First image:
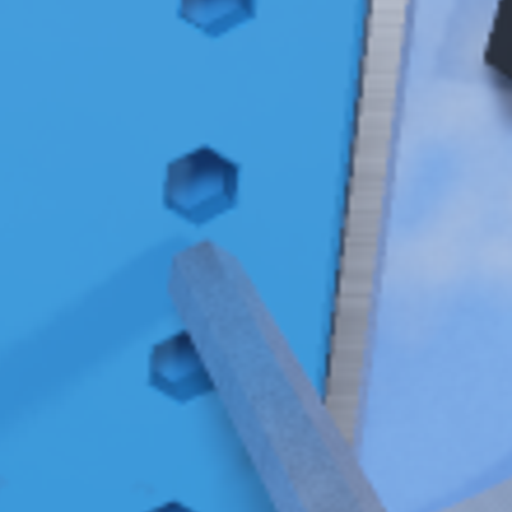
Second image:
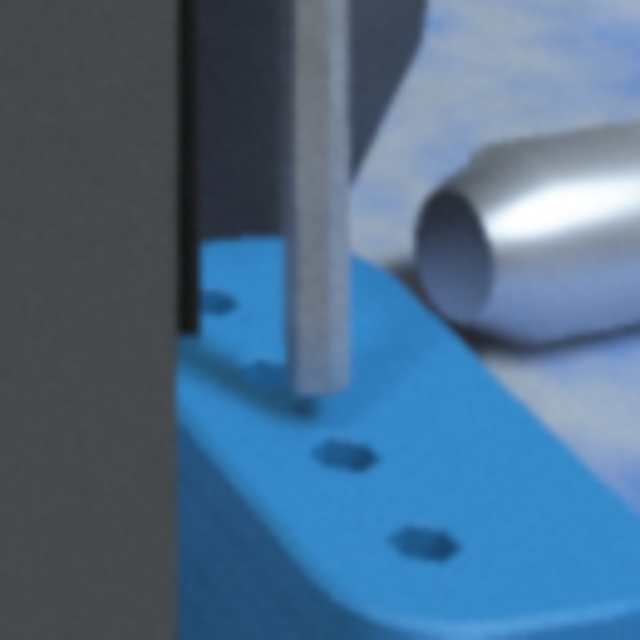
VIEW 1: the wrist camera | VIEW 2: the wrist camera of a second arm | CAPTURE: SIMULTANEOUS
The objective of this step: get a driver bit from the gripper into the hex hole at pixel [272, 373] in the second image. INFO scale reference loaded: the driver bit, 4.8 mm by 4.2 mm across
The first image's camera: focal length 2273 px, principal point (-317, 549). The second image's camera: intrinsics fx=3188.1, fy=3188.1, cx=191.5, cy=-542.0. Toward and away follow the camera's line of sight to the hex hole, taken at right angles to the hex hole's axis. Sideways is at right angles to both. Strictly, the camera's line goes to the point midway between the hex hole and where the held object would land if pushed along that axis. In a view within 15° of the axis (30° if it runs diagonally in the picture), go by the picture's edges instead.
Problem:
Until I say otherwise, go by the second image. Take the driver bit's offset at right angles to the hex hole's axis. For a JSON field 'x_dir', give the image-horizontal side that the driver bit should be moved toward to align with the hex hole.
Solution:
left
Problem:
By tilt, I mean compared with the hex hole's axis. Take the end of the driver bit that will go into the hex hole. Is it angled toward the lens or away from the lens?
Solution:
Toward the lens
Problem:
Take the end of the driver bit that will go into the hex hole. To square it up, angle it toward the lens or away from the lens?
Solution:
Away from the lens
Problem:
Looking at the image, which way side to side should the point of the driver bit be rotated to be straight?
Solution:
Left
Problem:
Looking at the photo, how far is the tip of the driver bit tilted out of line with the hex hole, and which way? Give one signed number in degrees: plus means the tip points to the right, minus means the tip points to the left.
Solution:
8°
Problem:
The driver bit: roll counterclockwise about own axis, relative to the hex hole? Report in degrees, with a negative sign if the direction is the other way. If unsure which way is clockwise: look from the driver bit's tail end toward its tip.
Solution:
-2
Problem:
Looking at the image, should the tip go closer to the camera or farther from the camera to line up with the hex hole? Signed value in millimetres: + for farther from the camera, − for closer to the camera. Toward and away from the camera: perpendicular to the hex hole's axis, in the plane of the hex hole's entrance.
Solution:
6.2
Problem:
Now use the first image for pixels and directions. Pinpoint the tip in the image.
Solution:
(201, 272)
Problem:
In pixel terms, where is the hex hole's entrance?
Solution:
(186, 367)
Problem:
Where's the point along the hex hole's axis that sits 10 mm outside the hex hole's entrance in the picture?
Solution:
(206, 411)
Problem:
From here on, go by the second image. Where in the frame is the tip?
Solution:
(317, 386)
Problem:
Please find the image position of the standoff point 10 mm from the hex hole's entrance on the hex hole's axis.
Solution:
(287, 250)
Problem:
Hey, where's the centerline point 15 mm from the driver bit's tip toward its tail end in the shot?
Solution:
(315, 187)
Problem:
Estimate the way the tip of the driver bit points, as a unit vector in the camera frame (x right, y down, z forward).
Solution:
[0.01, 0.99, 0.10]
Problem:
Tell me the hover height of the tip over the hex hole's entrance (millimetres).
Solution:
2.6
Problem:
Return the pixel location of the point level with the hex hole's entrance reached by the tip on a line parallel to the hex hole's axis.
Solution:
(313, 419)
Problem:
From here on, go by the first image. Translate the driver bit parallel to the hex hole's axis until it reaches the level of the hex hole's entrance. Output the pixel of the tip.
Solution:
(195, 263)
